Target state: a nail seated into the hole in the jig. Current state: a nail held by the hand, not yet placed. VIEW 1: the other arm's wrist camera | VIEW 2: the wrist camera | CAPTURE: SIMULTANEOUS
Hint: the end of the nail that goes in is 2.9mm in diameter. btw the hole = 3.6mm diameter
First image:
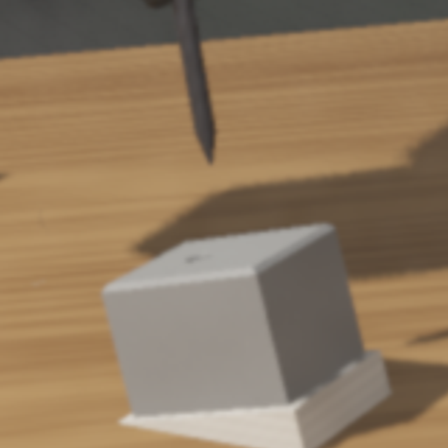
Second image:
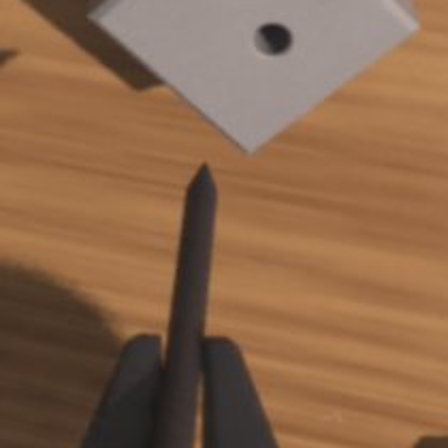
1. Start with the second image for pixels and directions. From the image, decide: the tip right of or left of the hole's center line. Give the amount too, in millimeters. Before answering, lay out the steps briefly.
Tip at (205, 164), hole at (271, 41)
Gap along the axis ≈ 10.0 mm
Pushed straight in, it lands at (205, 103)
Its miss has a component of 69.4 px left
Scale that way ≈ 10.44 px/mm
Offset = 69.4 / 10.44 = 6.6 mm
Answer: left, 6.6 mm
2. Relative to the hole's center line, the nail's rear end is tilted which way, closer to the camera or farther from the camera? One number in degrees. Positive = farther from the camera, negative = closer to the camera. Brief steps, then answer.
If it were straight, the nail would be seen about 37° from end-on
It's seen about 37° from end-on
Its rear end leans 37 - 37 = 0°
Answer: 0
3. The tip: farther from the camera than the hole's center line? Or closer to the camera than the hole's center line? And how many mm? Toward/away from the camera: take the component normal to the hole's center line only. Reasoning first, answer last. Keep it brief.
The second image: tip at (205, 164), hole at (271, 41)
The first image: tip at (211, 165), hole at (199, 257)
Let g be the gap along the axis, d the offset away from the second image's camera, and s the offset to the right in the second image
s ≈ -6.7 mm
In the second image it looks 10.6 mm out along the axis: 0.52 g + 0.85 d + 0.05 s = 10.6
In the first image it looks 11.3 mm out along the axis: 0.98 g + 0.17 d - 0.05 s = 11.3
Solving: g = 10.0 mm, d = 6.7 mm
Answer: farther, 6.7 mm
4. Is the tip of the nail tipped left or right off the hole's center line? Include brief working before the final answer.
Tip at (205, 164)
30 mm back along its center line: (176, 416)
If it were straight, that would be at (205, 419)
The difference has a component of 28.5 px left
At about 14.2 px/mm, that's 28.5 / 14.2 = 2.0 mm
Its rear end leans asin(2.0 / 30) = 4° that way, so its tip points right
Answer: right
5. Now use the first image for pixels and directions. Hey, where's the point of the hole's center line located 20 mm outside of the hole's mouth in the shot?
(162, 107)
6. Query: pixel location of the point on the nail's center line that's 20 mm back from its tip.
(185, 15)
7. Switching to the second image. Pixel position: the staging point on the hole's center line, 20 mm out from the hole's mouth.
(283, 168)
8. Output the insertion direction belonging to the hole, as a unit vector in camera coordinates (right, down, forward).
[0.08, -0.53, 0.84]
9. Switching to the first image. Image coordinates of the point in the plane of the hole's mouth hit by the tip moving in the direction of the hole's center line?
(229, 238)
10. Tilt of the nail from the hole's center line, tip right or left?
left
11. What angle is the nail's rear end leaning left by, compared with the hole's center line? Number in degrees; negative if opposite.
-4
